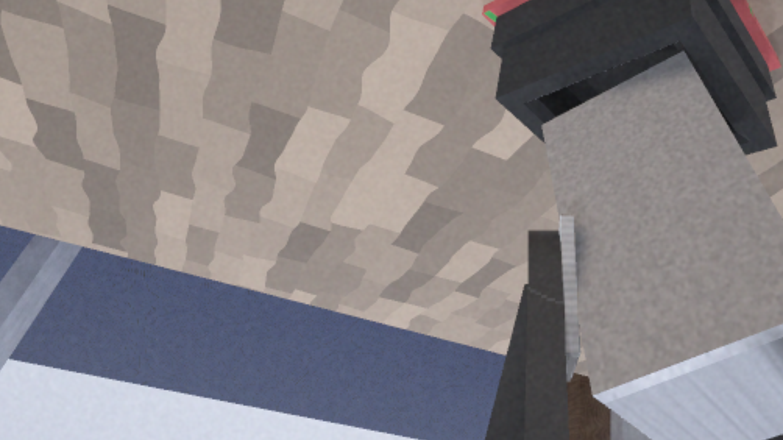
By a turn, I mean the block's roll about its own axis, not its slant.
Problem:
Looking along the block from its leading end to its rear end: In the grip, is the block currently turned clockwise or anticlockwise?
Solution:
Clockwise
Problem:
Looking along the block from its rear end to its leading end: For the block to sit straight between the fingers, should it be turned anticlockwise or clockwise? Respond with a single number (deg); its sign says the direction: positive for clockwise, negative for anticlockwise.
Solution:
31.3
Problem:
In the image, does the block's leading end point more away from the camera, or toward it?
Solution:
Away
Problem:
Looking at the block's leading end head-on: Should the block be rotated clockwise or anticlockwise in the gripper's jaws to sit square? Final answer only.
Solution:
Anticlockwise
